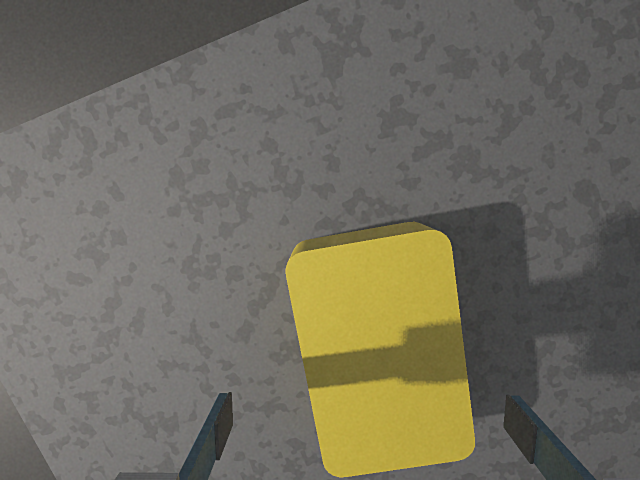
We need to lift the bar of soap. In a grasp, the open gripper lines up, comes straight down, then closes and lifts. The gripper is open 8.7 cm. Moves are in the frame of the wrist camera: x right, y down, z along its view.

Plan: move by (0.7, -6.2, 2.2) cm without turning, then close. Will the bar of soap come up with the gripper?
No.

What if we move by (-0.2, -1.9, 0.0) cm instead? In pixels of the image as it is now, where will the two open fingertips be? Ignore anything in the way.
(226, 349) and (498, 351)

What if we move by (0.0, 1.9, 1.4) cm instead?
(242, 442) and (484, 445)

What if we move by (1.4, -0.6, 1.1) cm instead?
(280, 375) and (528, 377)

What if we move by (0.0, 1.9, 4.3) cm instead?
(256, 405) and (453, 407)
